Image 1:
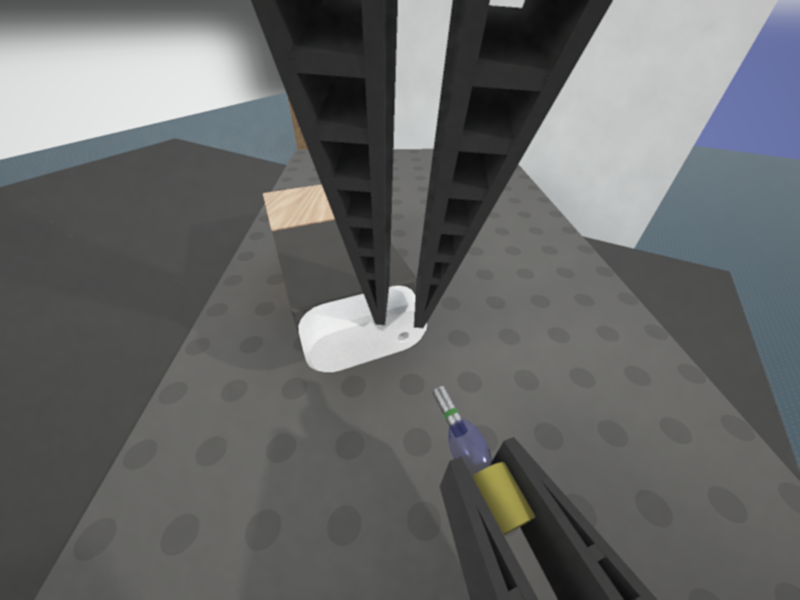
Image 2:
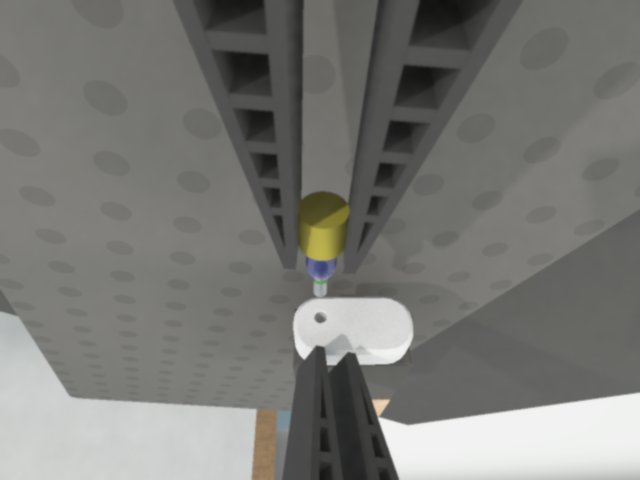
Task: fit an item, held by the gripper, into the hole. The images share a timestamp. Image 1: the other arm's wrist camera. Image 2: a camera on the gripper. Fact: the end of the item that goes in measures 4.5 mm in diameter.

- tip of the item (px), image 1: (438, 390)
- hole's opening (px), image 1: (403, 336)
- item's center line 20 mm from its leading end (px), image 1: (469, 449)
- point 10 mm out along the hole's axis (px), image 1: (413, 355)
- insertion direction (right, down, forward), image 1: [-0.38, -0.62, 0.68]
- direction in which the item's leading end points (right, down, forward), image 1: [-0.37, -0.67, 0.64]
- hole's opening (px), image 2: (320, 316)
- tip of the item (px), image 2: (320, 291)
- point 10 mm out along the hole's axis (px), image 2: (320, 306)
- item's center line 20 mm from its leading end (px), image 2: (321, 256)
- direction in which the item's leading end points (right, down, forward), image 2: [-0.02, 0.63, 0.78]
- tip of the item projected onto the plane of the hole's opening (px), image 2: (319, 324)
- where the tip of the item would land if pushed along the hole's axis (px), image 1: (404, 331)

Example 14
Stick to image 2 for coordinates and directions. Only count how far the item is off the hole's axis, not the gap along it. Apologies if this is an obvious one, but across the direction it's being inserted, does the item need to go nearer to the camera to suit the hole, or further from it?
further

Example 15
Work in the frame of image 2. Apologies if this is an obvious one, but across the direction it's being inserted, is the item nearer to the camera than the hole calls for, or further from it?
nearer

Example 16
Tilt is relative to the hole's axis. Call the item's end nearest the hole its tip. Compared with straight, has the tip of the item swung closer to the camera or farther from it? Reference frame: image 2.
closer

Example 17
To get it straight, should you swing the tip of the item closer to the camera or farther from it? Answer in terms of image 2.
farther

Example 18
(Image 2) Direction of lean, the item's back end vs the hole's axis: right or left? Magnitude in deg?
1 degree right

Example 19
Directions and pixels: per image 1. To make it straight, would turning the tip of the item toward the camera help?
No

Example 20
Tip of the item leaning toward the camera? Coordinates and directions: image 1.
Yes
